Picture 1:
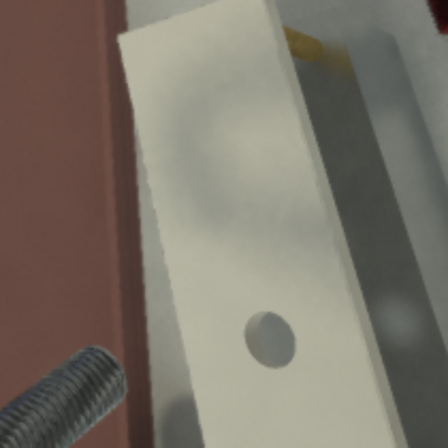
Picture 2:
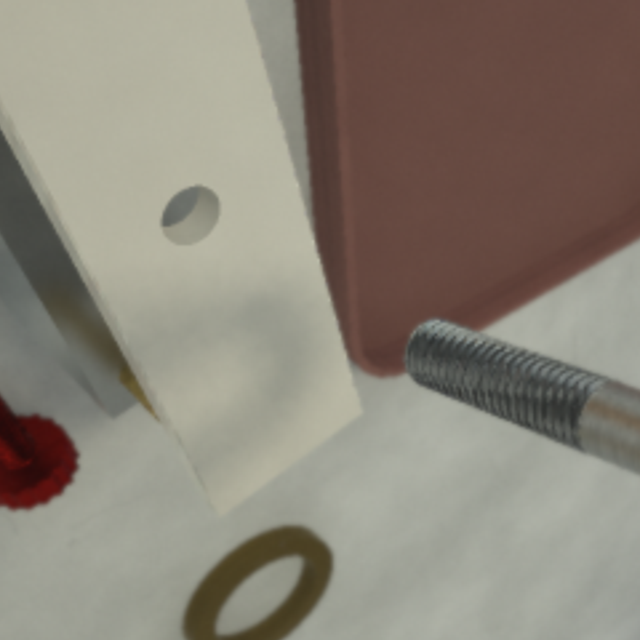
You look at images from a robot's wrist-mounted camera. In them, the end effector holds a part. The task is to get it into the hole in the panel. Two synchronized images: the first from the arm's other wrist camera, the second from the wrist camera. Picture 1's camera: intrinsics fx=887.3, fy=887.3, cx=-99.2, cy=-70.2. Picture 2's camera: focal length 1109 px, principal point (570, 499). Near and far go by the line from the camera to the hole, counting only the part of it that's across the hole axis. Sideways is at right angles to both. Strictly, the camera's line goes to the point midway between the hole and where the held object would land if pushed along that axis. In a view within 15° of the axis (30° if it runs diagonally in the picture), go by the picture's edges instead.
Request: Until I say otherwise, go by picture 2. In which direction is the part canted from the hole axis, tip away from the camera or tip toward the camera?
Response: Away
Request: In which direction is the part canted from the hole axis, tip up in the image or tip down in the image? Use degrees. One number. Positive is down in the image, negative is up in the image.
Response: 13
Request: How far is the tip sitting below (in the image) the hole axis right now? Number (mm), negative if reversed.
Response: -6.0
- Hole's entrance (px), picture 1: (269, 339)
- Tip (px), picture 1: (102, 373)
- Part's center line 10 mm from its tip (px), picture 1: (58, 408)
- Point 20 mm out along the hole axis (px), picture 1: (208, 347)
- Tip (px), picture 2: (429, 351)
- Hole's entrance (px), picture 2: (191, 216)
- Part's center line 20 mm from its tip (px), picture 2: (559, 401)
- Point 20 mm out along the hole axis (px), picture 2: (288, 301)
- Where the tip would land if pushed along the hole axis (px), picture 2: (227, 183)
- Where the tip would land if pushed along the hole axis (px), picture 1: (237, 353)
